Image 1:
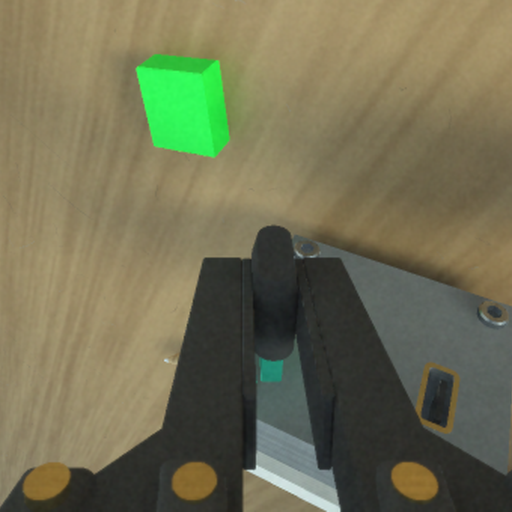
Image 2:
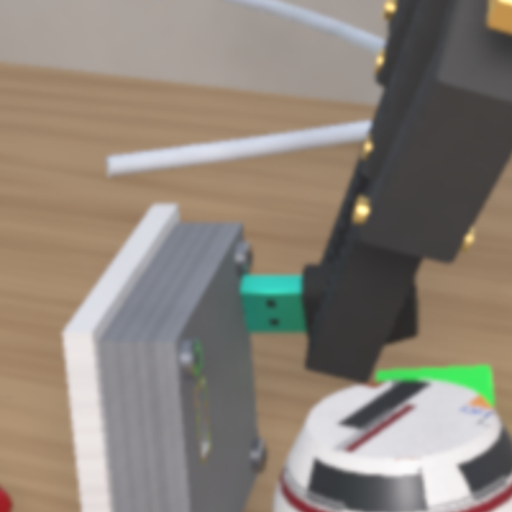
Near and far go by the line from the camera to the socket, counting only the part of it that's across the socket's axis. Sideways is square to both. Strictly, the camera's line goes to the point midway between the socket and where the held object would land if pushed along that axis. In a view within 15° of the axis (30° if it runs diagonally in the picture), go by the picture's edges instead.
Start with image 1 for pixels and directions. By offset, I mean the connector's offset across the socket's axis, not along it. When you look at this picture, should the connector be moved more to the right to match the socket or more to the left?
right
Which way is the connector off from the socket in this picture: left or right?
left
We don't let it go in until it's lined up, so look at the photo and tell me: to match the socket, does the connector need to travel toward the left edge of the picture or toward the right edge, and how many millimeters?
Toward the right edge, 36 mm
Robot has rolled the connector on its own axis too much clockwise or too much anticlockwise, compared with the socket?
anticlockwise
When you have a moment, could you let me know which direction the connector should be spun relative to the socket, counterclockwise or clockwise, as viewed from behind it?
Clockwise
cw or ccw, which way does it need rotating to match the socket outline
cw
